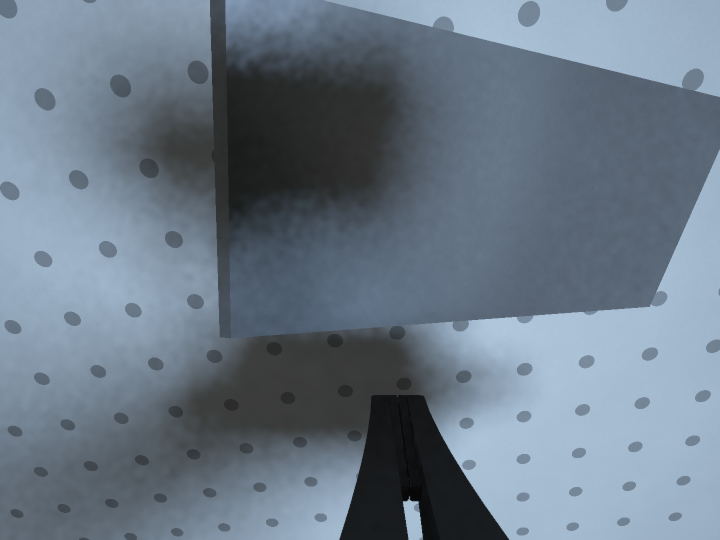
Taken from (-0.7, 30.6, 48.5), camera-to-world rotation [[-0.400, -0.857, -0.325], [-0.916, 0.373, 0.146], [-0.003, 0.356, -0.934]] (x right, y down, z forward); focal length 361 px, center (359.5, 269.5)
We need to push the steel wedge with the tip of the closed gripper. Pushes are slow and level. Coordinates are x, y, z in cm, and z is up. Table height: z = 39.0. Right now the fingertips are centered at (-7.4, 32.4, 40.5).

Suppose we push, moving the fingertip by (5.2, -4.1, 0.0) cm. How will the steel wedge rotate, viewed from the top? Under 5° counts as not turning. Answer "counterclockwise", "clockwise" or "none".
counterclockwise

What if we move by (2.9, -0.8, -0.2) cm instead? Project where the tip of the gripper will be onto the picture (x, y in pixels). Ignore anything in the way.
(383, 297)

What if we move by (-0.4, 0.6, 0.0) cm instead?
(381, 416)

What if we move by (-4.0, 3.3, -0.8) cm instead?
(349, 501)

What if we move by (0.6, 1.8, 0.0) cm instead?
(329, 402)

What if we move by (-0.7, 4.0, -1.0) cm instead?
(288, 432)
